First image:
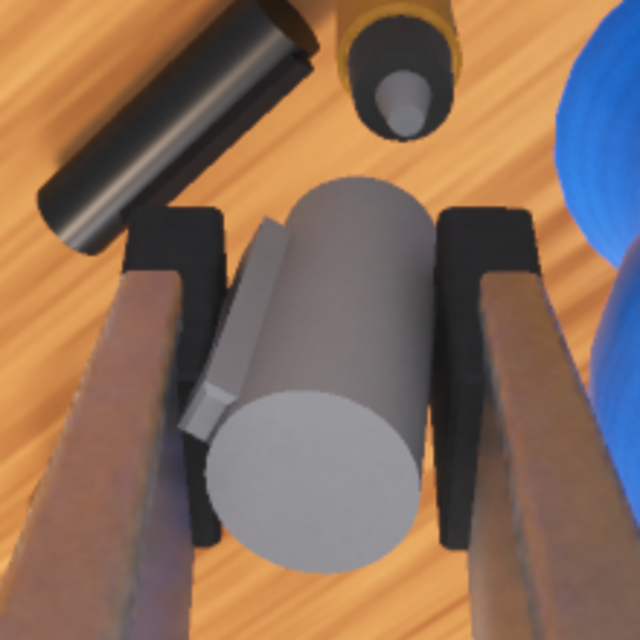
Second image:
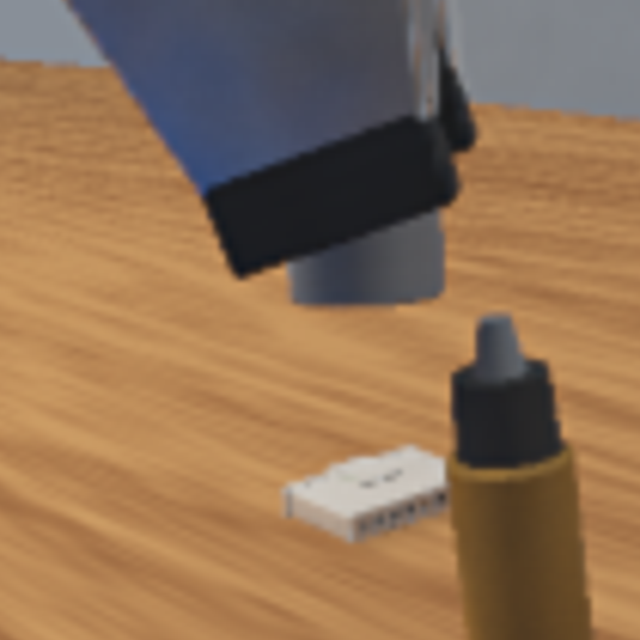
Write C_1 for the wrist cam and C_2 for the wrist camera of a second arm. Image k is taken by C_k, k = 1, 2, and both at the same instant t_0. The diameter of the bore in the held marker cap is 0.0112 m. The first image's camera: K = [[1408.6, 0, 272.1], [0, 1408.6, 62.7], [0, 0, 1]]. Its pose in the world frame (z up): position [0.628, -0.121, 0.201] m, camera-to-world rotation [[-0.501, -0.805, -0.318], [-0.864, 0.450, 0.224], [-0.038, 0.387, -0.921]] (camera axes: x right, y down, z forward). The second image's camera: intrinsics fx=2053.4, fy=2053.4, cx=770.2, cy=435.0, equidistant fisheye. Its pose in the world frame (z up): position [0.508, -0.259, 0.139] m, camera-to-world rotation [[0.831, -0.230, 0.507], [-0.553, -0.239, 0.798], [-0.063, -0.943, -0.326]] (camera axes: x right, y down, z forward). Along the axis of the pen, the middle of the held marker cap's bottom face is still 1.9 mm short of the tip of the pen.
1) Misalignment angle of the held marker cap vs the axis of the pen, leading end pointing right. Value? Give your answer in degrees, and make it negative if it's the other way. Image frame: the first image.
6
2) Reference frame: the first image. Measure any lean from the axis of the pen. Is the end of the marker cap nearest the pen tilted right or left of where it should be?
right
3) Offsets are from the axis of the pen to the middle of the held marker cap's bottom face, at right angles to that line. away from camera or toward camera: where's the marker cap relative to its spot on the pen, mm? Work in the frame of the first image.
away from camera, 11.1 mm
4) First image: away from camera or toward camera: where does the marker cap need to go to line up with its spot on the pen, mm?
toward camera, 11.1 mm
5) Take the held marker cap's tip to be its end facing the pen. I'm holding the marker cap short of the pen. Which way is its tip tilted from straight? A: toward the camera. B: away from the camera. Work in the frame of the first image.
B
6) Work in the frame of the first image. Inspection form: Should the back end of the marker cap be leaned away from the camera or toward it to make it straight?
The back end should be leaned 4° away from the camera.
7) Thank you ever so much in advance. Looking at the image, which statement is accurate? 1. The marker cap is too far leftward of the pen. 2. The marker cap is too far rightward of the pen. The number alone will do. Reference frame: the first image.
1
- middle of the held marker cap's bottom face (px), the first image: [360, 248]
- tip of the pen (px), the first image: [406, 120]
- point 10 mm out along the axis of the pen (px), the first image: [412, 174]
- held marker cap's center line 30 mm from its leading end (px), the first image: [318, 452]
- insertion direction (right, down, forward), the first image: [0.04, -0.39, 0.92]
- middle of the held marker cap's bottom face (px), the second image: [367, 297]
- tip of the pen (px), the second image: [494, 318]
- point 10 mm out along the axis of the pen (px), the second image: [482, 206]
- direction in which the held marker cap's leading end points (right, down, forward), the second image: [0.02, 0.98, 0.21]
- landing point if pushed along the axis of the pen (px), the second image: [370, 318]
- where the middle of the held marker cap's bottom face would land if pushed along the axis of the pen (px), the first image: [360, 237]
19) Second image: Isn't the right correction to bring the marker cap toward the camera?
Yes
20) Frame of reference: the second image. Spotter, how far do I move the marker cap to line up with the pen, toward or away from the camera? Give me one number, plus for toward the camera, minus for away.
+5.0 mm
